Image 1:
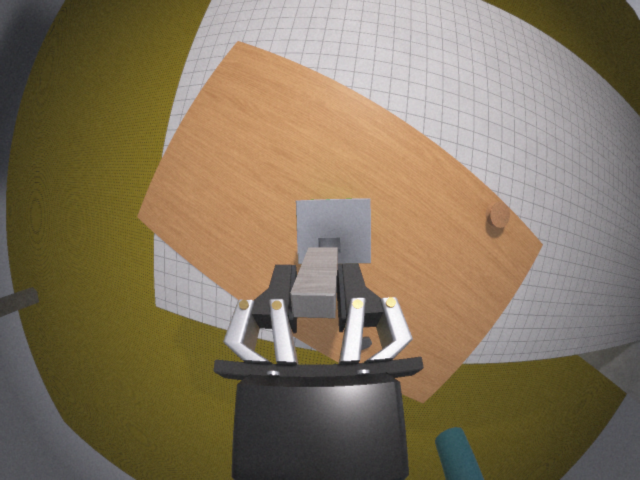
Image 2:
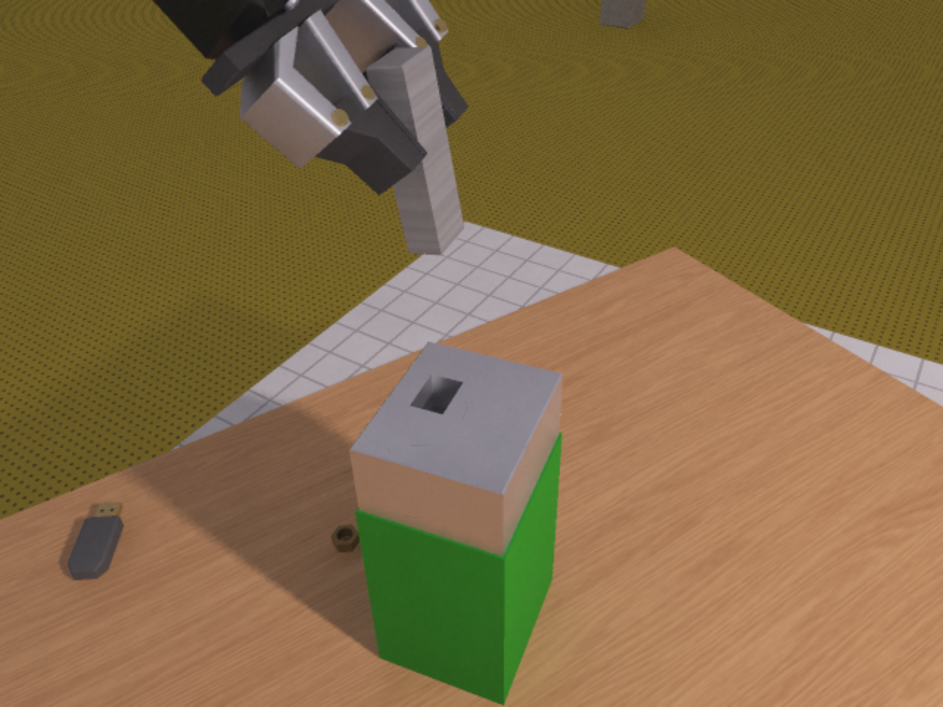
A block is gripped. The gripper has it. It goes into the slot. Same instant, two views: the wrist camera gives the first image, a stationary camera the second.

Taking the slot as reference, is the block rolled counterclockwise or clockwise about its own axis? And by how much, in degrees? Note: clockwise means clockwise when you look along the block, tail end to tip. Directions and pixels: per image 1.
clockwise, 1°
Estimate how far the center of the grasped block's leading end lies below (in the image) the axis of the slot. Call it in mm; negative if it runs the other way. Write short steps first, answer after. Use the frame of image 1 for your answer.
Tip at x=323, y=256, slot at x=329, y=245
Gap along the axis ≈ 69.8 mm
Pushed straight in, it lands at x=329, y=241
Its miss has a component of 3.9 px toward the top of the picture
Scale that way ≈ 1.07 px/mm
Offset = 3.9 / 1.07 = 3.6 mm
Answer: -3.6
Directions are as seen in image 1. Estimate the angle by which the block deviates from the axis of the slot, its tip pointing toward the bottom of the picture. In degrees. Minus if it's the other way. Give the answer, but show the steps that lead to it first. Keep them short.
Tip at x=323, y=256
50 mm back along its center line: x=315, y=292
If it were straight, that would be at x=314, y=278
The difference has a component of 15.1 px toward the bottom of the picture
At about 2.07 px/mm, that's 15.1 / 2.07 = 7.3 mm
Its tail end leans asin(7.3 / 50) = 8° that way, so its tip points toward the top of the picture
Answer: -8
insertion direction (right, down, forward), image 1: [0.09, -0.13, 0.99]
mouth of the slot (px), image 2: x=437, y=393
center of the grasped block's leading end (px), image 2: x=437, y=242
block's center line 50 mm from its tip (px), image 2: x=407, y=97
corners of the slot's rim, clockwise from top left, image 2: x=431, y=374, x=463, y=382, x=442, y=414, x=409, y=405
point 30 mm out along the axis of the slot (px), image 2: x=433, y=333
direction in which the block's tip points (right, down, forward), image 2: [0.15, 0.81, 0.56]
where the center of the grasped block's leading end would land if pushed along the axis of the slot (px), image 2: x=445, y=395
